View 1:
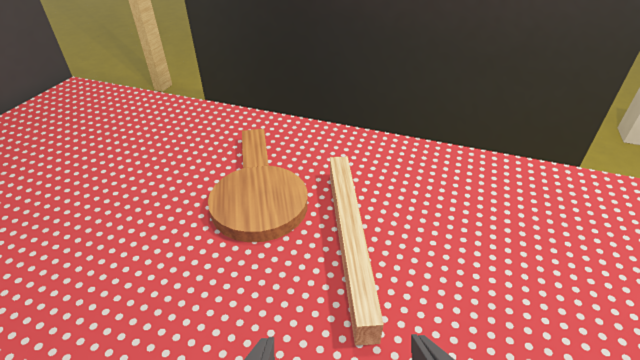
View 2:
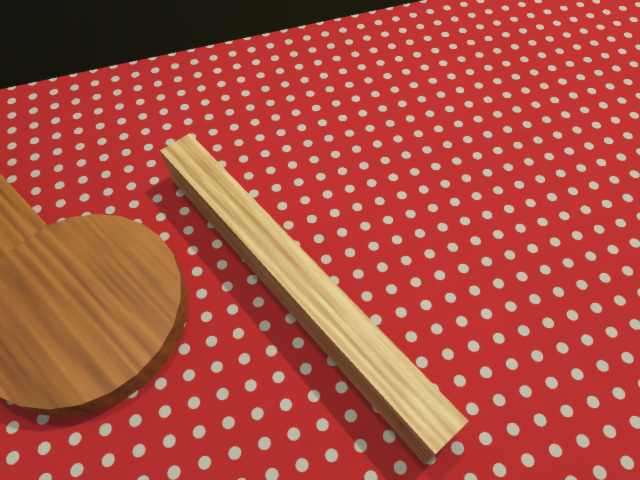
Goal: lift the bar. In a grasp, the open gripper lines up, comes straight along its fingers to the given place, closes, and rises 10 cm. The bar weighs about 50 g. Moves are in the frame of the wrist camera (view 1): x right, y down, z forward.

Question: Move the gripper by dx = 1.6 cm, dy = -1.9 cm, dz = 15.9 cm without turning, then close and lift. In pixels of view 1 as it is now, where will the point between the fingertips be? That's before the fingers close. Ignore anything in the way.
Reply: (351, 239)

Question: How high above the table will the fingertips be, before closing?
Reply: 3.1 cm

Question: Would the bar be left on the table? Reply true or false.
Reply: true

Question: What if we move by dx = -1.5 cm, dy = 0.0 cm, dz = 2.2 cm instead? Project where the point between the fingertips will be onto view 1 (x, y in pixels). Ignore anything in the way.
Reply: (306, 328)

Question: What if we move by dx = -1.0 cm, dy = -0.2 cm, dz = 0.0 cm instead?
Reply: (316, 343)

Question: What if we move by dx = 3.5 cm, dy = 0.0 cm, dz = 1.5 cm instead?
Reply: (422, 334)
